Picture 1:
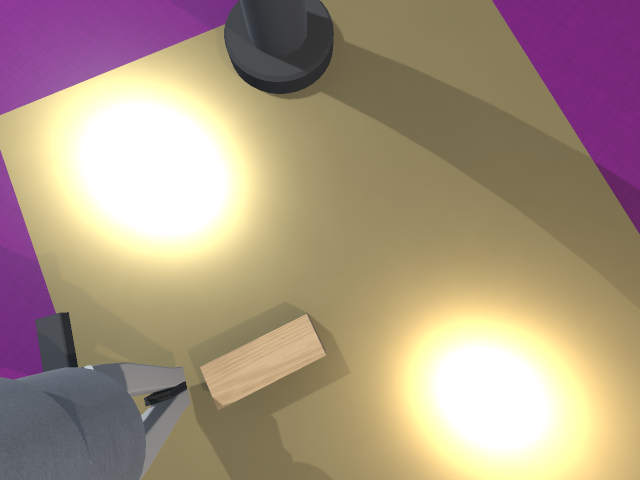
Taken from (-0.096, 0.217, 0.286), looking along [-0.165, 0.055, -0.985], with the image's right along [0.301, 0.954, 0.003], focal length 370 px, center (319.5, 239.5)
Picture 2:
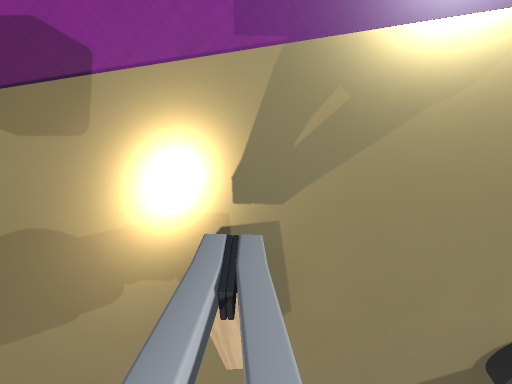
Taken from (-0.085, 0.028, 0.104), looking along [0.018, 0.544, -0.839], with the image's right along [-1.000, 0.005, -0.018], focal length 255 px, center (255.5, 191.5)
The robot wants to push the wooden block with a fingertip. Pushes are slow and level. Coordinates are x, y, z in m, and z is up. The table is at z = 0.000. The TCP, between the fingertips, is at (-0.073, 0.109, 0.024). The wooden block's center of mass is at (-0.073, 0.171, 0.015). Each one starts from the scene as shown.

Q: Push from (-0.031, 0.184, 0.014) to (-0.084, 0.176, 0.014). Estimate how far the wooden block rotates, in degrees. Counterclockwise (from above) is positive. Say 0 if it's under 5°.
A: 37

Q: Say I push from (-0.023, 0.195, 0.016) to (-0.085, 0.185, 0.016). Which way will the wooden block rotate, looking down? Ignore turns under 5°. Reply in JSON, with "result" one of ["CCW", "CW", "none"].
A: {"result": "CCW"}

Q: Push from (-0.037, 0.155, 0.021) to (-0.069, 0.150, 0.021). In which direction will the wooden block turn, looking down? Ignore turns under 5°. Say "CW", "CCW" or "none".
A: CW

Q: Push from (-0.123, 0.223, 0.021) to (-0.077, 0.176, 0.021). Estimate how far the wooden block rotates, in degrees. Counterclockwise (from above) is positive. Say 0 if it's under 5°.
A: -24

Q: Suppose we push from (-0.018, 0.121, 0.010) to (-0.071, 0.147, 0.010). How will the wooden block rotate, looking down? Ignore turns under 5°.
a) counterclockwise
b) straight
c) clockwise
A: c

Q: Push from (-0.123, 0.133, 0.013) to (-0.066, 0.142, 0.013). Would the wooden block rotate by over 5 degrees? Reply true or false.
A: true

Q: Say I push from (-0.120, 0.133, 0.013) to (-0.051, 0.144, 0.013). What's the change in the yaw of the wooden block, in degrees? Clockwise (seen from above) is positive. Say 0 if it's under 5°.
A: -50

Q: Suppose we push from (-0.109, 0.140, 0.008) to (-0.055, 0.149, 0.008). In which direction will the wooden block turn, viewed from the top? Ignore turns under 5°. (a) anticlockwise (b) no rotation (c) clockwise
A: a

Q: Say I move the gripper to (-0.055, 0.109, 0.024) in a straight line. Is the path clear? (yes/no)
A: yes

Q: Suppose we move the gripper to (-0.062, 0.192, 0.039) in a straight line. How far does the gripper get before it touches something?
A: About 0.013 m

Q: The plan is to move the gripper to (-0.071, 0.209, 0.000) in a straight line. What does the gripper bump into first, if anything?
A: The wooden block

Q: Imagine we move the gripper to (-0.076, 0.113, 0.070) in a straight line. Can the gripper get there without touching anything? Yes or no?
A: Yes

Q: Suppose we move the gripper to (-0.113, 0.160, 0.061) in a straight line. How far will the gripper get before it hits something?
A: All the way
